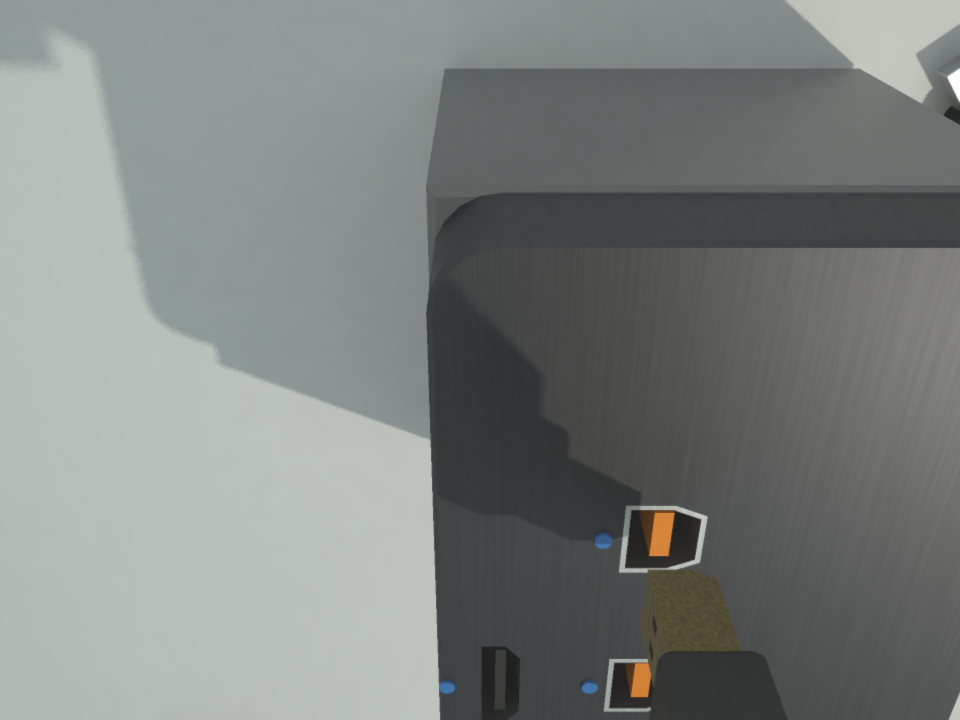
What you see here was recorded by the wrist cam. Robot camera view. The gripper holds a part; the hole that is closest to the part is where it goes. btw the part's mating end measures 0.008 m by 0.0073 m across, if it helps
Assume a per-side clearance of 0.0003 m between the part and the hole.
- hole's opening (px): (662, 539)
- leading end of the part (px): (678, 596)
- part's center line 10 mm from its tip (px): (699, 673)
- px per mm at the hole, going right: 8.9
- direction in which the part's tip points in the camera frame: [0.00, -0.50, 0.87]
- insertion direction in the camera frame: [0.00, -0.50, 0.87]
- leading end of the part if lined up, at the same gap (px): (678, 596)
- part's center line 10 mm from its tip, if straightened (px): (699, 673)
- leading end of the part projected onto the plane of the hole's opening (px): (663, 539)
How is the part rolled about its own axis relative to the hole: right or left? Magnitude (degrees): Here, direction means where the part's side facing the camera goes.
0°
